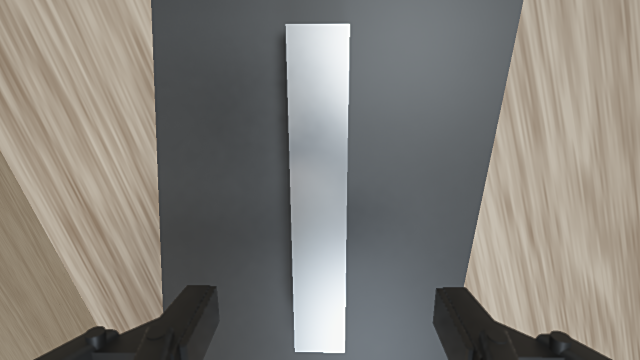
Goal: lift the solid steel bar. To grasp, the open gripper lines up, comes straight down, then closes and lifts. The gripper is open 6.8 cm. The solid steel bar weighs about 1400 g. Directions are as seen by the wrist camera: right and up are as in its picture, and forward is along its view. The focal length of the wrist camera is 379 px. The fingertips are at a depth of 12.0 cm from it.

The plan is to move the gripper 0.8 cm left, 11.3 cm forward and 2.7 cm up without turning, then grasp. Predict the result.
It's held firmly, and lifts cleanly.

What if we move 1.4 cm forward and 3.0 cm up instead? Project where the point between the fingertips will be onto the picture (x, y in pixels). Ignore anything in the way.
(325, 205)

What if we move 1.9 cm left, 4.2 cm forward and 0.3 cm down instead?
(279, 278)

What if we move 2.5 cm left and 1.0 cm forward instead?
(252, 294)

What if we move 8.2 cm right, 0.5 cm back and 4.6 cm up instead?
(595, 157)
